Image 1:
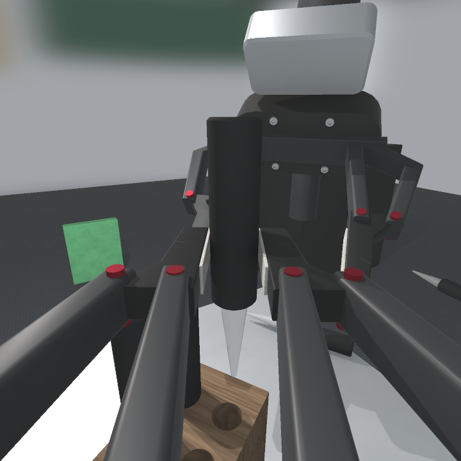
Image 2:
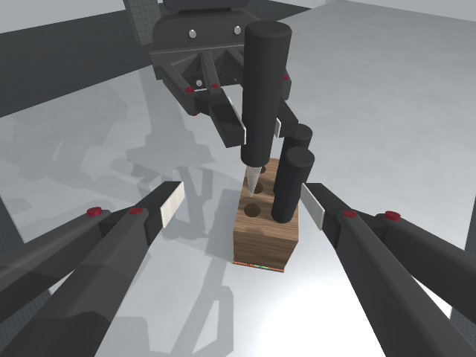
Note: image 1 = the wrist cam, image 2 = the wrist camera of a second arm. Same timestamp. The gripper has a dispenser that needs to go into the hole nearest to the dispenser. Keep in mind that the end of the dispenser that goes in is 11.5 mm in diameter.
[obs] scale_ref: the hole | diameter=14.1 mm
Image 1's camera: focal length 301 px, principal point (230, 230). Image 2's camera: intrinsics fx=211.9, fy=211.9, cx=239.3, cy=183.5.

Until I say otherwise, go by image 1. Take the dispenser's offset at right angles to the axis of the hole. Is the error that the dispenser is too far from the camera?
Yes

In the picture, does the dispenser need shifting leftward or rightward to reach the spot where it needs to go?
It needs shifting leftward.

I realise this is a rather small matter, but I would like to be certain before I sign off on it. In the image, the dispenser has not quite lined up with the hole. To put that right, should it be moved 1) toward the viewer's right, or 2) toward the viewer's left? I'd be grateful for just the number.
2

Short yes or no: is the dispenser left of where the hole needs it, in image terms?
No
